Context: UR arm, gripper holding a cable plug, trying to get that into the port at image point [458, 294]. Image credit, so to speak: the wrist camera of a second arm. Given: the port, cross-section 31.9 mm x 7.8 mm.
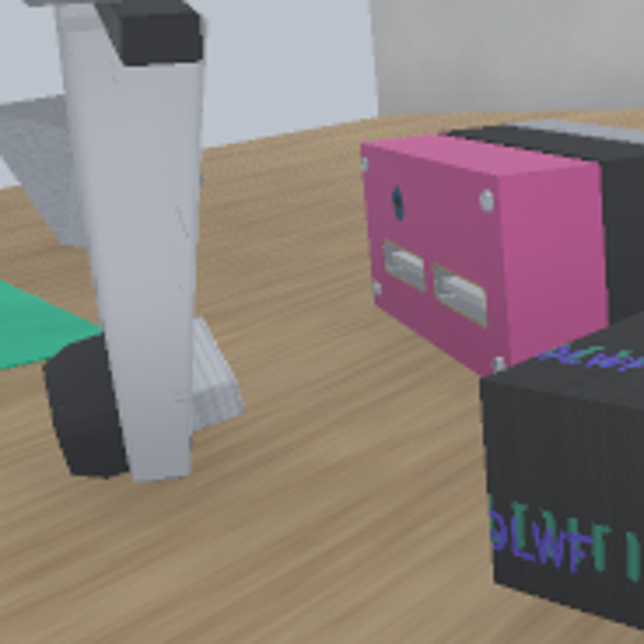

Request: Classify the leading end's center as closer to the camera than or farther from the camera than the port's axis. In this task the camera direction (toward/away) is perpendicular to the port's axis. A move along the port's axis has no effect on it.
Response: Closer
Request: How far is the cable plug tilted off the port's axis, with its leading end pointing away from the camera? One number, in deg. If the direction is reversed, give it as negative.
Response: -2
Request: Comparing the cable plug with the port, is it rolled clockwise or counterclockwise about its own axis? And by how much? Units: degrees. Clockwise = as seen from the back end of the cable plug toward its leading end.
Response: 10° clockwise
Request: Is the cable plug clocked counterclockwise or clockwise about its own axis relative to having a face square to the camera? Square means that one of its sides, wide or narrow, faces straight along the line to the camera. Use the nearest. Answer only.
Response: Clockwise
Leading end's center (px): x=222, y=362
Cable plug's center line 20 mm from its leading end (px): x=122, y=395
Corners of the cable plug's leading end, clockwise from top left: x=200, y=314, x=236, y=379, x=246, y=415, x=210, y=347
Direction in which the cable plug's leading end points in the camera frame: [0.91, -0.30, 0.29]
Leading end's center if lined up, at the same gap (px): x=203, y=334
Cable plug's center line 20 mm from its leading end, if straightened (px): x=118, y=378
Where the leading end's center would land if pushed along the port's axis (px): x=502, y=316
